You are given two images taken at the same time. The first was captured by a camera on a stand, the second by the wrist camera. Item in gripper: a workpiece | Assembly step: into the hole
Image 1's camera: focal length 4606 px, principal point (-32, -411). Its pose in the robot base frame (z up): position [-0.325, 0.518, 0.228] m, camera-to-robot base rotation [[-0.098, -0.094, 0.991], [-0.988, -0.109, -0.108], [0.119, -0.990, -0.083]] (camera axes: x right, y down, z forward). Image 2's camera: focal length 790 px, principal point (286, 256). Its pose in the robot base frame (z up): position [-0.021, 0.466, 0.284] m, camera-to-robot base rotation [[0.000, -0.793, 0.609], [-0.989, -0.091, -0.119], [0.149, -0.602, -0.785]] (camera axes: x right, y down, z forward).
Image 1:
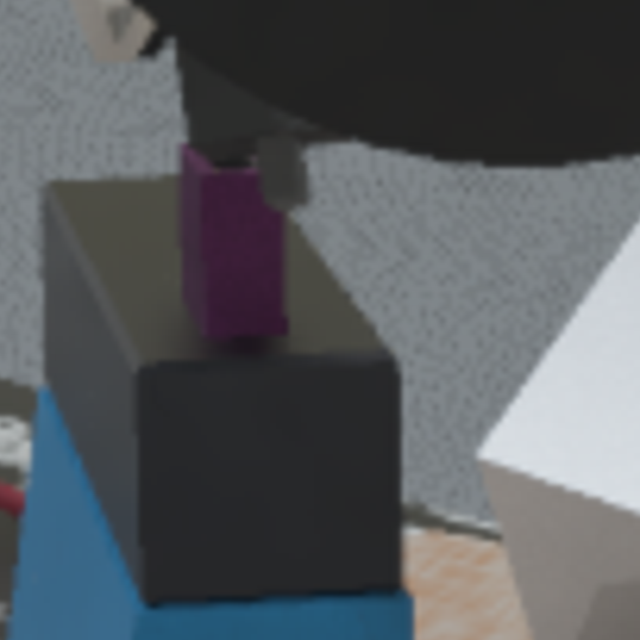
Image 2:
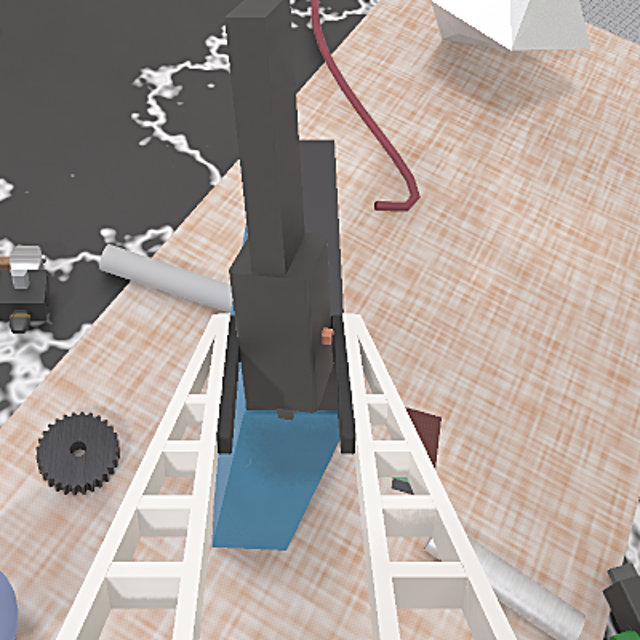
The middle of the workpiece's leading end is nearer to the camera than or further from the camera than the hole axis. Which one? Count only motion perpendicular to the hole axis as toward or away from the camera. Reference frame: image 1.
Nearer
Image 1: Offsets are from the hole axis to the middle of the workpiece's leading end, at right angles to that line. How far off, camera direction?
33 mm too close to the camera.
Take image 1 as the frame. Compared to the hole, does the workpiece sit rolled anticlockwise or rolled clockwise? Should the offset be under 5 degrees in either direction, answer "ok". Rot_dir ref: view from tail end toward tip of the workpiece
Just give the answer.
Clockwise
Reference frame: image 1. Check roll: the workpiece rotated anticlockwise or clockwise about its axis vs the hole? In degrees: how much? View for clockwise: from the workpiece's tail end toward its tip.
15 degrees clockwise
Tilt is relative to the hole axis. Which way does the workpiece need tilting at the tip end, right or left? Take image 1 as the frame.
Left
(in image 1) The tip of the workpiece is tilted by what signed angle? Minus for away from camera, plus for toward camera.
+19°
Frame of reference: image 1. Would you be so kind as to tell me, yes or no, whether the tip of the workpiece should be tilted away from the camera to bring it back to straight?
Yes
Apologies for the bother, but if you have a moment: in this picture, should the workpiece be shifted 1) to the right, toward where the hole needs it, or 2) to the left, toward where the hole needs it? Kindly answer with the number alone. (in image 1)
2
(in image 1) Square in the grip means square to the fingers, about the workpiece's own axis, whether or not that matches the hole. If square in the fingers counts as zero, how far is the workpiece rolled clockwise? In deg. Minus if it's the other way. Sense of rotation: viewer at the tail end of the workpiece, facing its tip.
15
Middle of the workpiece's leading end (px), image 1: (288, 204)
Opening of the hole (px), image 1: (229, 156)
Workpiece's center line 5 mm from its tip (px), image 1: (279, 145)
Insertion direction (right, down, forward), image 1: [0.03, 0.99, 0.10]
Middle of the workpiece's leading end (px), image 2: (291, 403)
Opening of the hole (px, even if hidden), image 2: (291, 274)
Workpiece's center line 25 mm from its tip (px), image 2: (283, 297)
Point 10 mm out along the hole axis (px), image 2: (292, 246)
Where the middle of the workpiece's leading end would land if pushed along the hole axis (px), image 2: (291, 410)
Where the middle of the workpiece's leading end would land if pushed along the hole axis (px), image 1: (289, 241)
